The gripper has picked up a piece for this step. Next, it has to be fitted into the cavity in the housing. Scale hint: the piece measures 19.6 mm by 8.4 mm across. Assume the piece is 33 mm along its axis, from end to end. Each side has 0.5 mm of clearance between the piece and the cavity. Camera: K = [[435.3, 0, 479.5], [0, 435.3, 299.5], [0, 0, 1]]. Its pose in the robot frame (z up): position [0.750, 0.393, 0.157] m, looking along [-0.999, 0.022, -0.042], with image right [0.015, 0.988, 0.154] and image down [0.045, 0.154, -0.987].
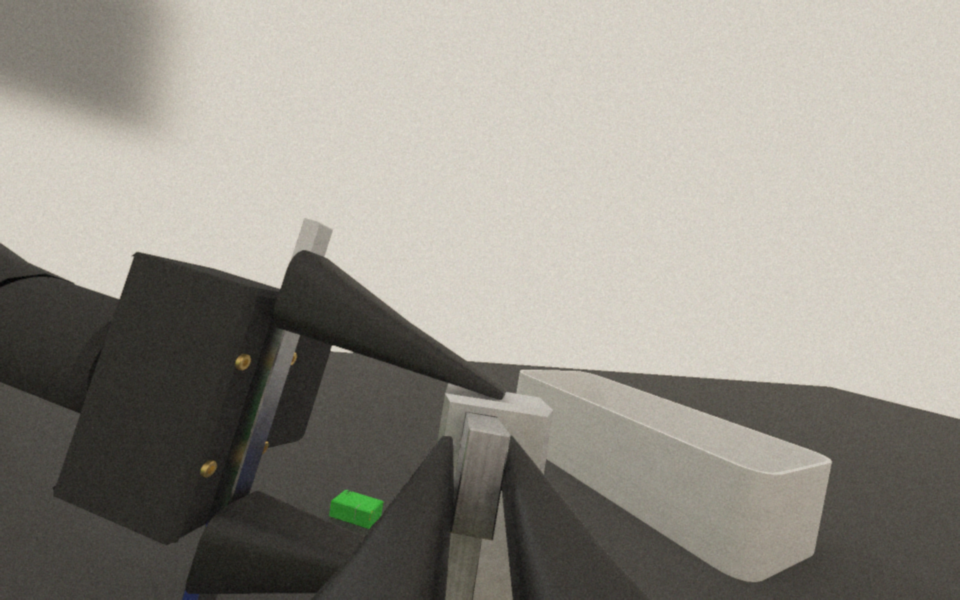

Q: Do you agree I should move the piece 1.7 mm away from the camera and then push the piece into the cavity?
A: No. Tilt the piece's tail end 6° away from the camera, pivoting on its leading end. Then make that move, and guide it straight in.

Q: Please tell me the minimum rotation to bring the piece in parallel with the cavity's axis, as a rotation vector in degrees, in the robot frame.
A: [0, 6, 0]

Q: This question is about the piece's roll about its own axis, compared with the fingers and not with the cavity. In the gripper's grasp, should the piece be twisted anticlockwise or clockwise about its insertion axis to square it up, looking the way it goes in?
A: Anticlockwise

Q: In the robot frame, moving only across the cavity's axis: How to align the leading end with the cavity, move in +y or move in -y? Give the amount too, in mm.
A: +y, 0.6 mm

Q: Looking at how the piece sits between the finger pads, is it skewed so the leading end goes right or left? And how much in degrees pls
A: left, 2°

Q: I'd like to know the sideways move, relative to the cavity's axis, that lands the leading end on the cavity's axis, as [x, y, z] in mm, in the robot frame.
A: [0.2, 0.6, -1.6]

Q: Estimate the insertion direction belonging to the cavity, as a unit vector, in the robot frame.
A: [-0.99, 0.00, -0.11]

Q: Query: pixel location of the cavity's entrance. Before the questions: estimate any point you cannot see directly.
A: [475, 450]

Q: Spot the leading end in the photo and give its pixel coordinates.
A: [475, 452]

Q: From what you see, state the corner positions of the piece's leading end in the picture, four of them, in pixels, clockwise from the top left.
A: [466, 412], [497, 417], [484, 493], [452, 487]

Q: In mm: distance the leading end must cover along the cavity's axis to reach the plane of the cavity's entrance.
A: 7.9 mm

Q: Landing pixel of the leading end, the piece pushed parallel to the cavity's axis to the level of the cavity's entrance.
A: [474, 444]
